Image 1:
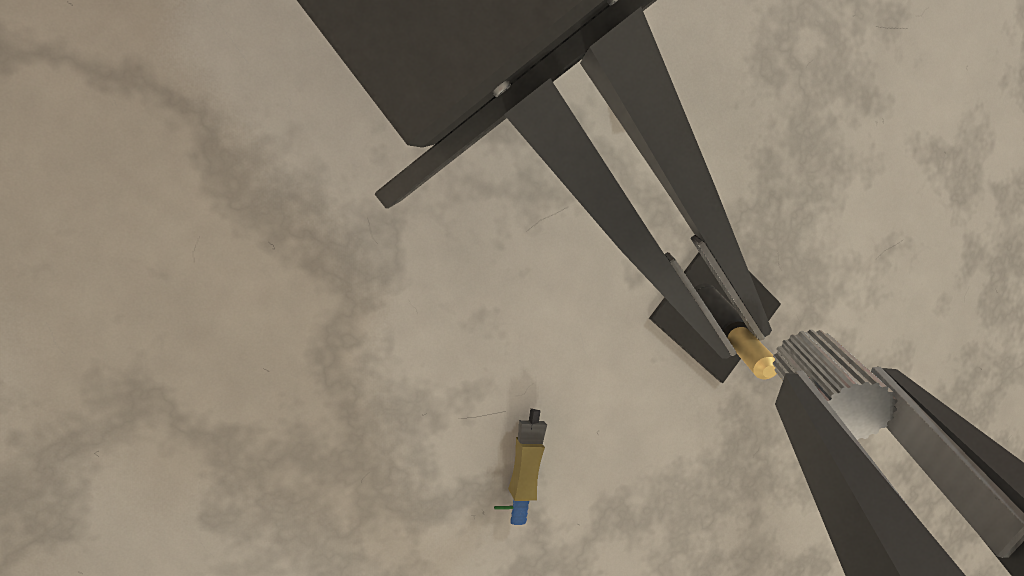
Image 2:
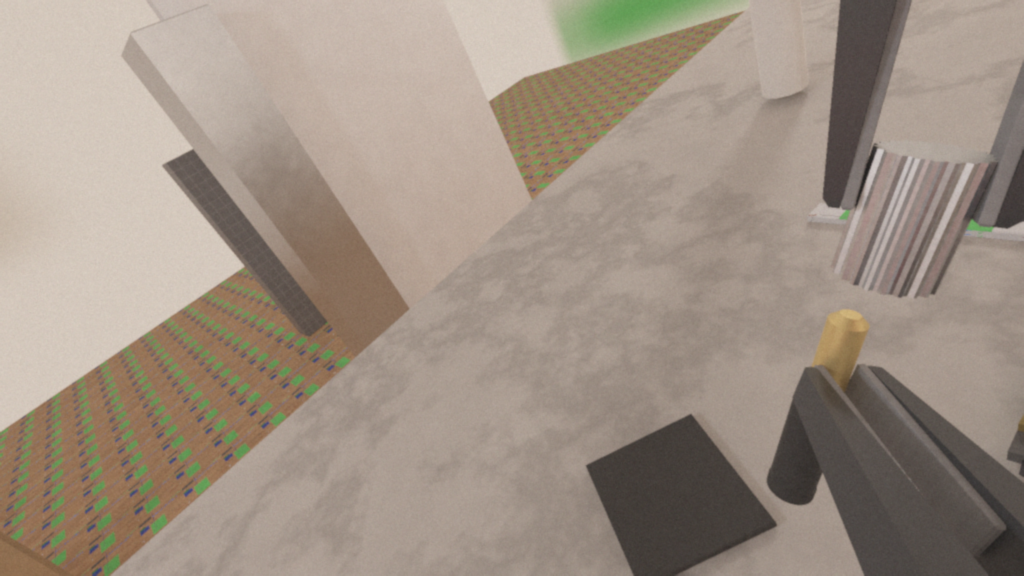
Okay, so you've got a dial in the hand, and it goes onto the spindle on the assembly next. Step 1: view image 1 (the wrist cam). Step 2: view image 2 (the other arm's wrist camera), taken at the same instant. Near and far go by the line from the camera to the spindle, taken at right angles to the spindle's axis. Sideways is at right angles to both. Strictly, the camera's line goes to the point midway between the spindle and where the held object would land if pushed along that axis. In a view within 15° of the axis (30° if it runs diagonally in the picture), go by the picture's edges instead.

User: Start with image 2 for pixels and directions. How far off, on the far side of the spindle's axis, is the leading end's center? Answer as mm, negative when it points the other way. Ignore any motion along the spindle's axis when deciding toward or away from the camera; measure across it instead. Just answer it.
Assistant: -14.7
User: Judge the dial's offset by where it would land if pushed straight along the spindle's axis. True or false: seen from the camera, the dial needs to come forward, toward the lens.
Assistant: False
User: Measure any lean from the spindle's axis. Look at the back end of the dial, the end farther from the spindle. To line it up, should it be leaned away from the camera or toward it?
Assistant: Toward it
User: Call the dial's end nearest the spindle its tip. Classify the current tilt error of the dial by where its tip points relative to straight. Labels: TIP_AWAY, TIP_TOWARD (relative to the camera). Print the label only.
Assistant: TIP_TOWARD
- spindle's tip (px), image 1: (769, 371)
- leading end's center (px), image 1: (804, 356)
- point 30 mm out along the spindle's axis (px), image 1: (829, 438)
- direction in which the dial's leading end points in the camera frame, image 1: [0.03, -0.42, 0.91]
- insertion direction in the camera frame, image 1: [0.00, -0.38, 0.92]
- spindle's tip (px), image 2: (850, 314)
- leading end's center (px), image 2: (881, 276)
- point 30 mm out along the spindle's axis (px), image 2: (898, 179)
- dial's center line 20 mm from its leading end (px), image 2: (927, 165)
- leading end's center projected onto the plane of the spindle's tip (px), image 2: (853, 351)
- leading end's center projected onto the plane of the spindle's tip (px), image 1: (773, 327)
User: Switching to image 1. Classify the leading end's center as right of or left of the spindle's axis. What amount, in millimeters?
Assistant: right, 9.4 mm
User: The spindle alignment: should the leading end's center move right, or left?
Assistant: left
